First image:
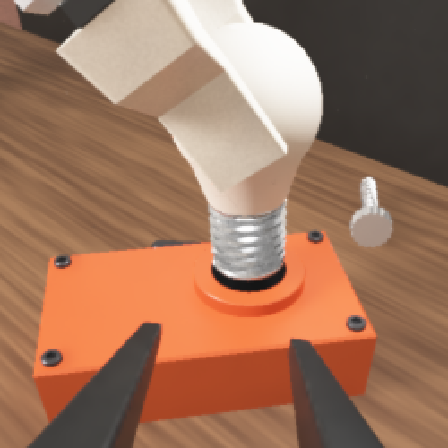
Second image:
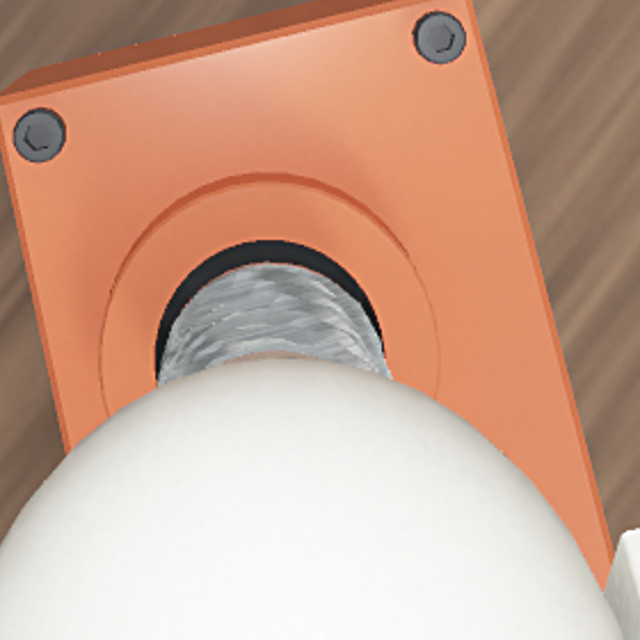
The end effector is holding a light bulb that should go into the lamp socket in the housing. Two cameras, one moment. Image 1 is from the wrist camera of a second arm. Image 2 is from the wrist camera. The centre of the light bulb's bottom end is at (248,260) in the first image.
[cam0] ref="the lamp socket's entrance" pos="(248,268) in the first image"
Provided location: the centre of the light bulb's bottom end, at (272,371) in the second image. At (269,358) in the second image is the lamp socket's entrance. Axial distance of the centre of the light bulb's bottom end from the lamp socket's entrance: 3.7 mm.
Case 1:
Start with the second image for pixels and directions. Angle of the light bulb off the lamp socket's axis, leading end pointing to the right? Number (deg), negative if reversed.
1
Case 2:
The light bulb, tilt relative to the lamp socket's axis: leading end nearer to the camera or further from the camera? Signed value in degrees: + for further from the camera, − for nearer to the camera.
-2
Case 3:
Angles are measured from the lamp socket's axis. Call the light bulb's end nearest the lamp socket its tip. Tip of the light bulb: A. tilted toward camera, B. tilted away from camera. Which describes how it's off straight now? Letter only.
A
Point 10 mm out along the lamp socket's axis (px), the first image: (249,245)
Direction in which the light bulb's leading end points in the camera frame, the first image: [0.06, 0.77, 0.64]
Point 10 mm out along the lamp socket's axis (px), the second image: (273,394)
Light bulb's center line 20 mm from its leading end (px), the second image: (276,463)
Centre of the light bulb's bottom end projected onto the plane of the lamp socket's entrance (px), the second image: (270,358)
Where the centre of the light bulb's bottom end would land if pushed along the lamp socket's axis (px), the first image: (248,268)
